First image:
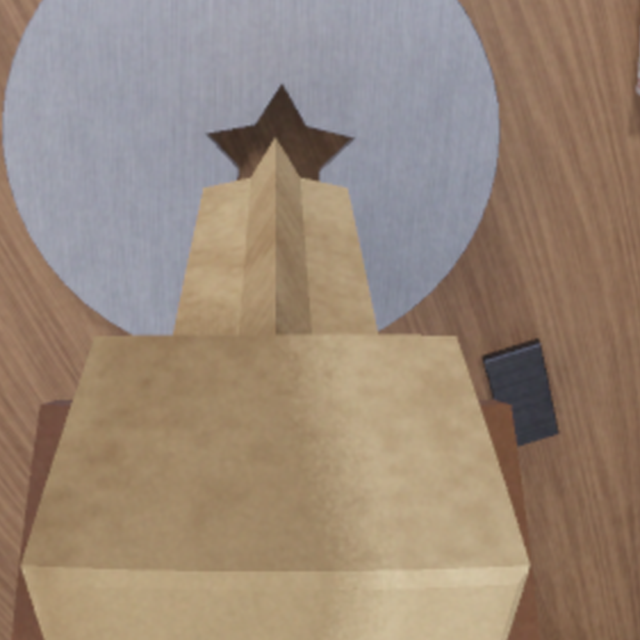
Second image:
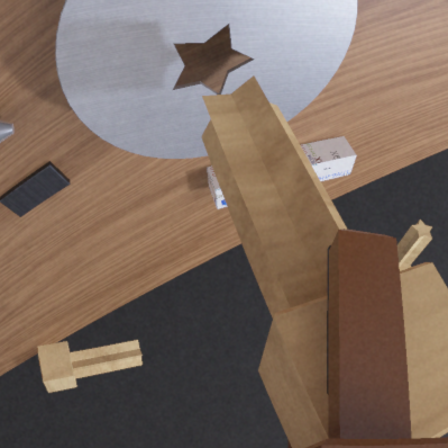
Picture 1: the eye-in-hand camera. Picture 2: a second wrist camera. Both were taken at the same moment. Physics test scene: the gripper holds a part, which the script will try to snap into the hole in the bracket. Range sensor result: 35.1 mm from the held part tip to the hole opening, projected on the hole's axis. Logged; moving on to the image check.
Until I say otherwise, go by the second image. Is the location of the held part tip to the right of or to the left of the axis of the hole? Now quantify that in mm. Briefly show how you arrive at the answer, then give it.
Leading end at (236, 111), hole at (210, 63)
Gap along the axis ≈ 35.1 mm
Pushed straight in, it lands at (212, 60)
Its miss has a component of 3.4 px right
Scale that way ≈ 2.47 px/mm
Offset = 3.4 / 2.47 = 1.4 mm
Final answer: Right, 1.4 mm
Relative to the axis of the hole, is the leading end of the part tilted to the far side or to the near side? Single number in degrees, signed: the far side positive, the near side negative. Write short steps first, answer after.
If it were straight, the part would be seen about 43° from end-on
It's seen about 43° from end-on
Its tail end leans 43 - 43 = 0°
Final answer: 0
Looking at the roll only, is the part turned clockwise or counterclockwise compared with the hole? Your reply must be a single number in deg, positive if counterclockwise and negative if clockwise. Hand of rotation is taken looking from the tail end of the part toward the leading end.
2
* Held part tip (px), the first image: (275, 208)
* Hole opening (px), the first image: (279, 158)
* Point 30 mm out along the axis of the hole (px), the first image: (280, 204)
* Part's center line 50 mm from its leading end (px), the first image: (275, 334)
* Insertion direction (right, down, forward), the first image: [0.00, -0.57, 0.82]
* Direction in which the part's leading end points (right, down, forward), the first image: [0.00, -0.57, 0.82]
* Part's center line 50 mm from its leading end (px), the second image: (288, 221)
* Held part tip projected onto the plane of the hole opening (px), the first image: (275, 154)
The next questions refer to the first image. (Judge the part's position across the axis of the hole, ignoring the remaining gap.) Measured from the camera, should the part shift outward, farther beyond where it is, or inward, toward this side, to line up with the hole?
Outward
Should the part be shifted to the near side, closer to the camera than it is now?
No
